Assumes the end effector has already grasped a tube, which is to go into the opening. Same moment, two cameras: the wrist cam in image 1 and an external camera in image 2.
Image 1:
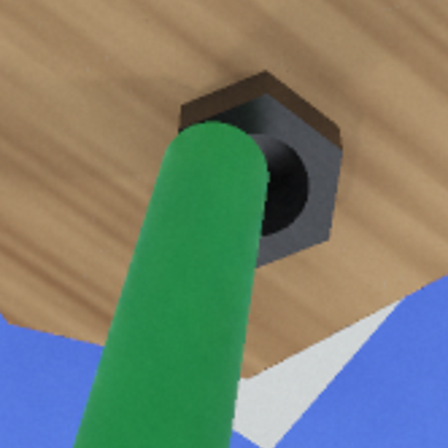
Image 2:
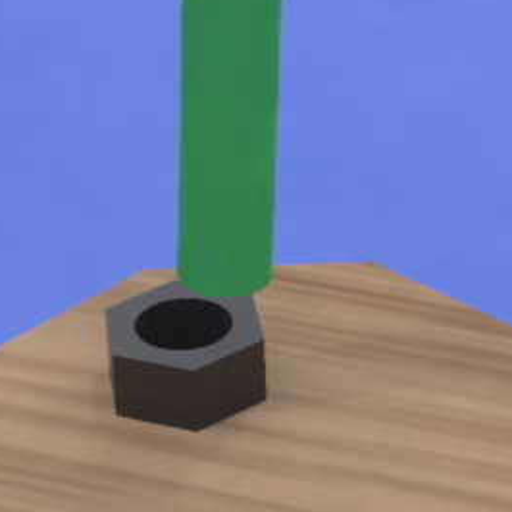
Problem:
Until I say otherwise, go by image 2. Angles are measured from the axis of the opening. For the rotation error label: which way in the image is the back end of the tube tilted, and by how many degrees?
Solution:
Right, 4°

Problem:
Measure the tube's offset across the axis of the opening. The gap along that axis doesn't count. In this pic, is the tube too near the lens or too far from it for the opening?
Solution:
Too near

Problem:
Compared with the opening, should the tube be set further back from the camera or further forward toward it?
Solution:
Further back

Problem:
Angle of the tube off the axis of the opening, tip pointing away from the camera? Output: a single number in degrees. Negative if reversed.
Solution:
-1
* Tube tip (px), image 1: [214, 174]
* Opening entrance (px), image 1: [255, 186]
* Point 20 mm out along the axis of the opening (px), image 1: [257, 237]
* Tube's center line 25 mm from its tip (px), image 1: [199, 243]
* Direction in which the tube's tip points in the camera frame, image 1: [0.00, -0.56, 0.83]
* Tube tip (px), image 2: [224, 273]
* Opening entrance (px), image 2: [183, 323]
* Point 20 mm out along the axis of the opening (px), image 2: [177, 213]
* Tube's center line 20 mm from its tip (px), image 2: [227, 158]
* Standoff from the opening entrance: 11.5 mm
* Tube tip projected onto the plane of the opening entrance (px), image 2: [227, 336]
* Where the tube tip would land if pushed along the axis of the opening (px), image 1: [215, 147]

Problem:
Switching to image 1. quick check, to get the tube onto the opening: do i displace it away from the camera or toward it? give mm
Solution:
away from the camera, 5.7 mm

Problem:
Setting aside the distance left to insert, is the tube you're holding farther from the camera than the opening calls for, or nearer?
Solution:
Nearer
